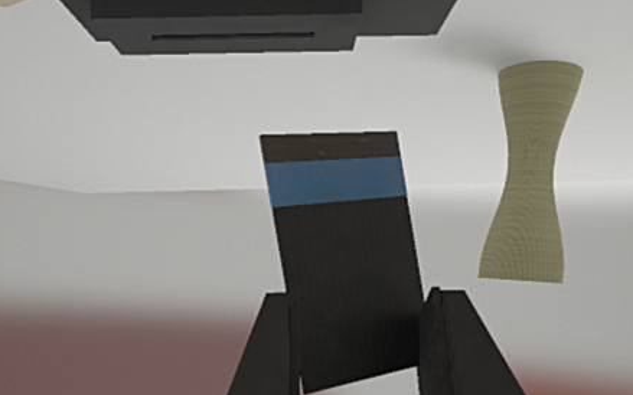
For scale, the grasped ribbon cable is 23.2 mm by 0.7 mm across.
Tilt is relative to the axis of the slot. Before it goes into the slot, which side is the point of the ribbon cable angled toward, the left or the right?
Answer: It's angled toward the left.

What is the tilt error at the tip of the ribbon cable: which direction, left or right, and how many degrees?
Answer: Left, 8.8°

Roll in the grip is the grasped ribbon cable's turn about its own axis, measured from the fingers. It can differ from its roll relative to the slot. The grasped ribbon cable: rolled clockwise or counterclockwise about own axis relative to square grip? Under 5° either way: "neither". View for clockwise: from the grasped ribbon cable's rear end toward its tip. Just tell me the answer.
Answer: clockwise

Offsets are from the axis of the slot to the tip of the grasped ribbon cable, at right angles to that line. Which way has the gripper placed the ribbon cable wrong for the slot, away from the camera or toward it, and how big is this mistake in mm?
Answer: Toward the camera, 2 mm.

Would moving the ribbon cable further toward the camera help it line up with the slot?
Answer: No

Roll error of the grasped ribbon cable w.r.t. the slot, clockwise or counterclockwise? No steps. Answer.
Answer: clockwise

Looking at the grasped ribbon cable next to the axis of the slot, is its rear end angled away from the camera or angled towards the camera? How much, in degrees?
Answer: towards, 3.4°

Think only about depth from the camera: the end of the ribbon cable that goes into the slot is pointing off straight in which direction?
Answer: Away from the camera

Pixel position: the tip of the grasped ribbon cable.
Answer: (331, 133)

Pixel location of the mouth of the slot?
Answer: (232, 36)

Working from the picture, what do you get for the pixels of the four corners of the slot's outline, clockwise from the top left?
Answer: (149, 36), (314, 32), (314, 36), (151, 40)

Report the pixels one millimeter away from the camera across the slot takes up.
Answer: 2.6

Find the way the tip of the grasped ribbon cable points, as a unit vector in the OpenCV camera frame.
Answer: [-0.17, -0.99, -0.02]

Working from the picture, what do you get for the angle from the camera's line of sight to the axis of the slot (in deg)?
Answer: 69.9°

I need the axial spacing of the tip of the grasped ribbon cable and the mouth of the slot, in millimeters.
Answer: 15 mm

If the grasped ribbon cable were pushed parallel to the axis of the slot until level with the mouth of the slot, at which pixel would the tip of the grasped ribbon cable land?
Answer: (330, 29)

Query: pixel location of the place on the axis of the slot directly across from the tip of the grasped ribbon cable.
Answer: (234, 137)

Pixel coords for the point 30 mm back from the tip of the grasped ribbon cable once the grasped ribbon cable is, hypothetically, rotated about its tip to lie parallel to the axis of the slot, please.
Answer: (333, 338)
